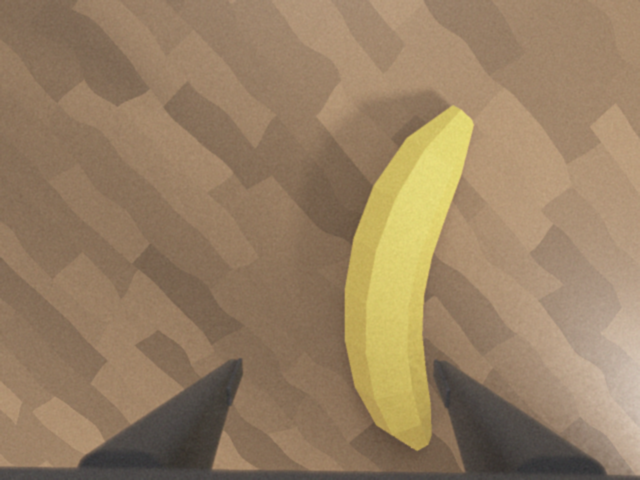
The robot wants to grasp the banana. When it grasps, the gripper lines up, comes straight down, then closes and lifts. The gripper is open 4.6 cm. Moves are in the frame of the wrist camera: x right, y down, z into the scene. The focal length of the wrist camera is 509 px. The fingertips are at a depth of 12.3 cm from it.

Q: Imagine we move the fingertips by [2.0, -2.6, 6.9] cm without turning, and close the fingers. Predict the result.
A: It's held firmly, and lifts cleanly.

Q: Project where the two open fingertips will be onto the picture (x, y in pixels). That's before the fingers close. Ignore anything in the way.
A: [323, 251] and [445, 251]

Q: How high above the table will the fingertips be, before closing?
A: 0.6 cm

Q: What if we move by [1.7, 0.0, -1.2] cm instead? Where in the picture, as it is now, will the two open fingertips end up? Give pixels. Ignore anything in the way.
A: [313, 380] and [525, 381]

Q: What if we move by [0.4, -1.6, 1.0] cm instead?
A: [265, 296] and [440, 297]

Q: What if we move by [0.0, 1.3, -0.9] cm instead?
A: [236, 434] and [442, 437]
